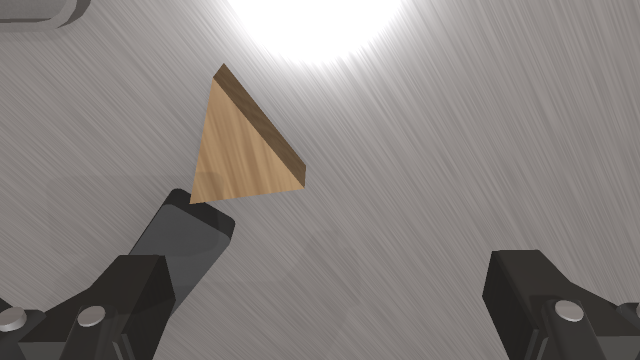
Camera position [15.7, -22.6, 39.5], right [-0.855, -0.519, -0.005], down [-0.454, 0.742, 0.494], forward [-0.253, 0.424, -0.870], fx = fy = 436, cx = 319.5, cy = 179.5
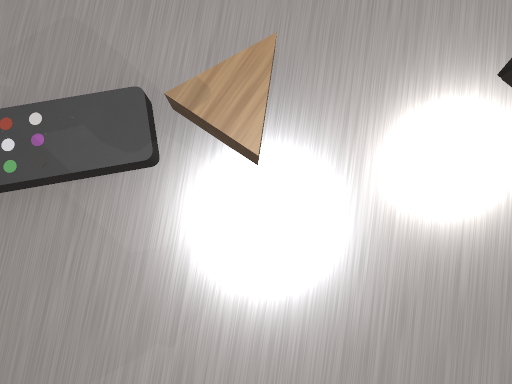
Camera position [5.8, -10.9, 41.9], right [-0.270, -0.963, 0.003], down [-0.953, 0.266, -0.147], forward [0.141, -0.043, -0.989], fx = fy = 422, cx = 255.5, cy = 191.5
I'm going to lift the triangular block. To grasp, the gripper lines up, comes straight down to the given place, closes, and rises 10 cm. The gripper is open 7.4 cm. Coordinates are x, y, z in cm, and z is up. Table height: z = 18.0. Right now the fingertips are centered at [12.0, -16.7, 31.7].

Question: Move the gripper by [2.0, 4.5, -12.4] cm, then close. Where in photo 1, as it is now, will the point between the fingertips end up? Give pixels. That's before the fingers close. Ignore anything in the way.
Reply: [246, 151]

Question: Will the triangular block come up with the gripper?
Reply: Yes

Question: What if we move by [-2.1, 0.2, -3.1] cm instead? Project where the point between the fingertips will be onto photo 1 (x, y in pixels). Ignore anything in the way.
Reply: [382, 237]

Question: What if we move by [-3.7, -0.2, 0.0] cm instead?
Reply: [455, 328]
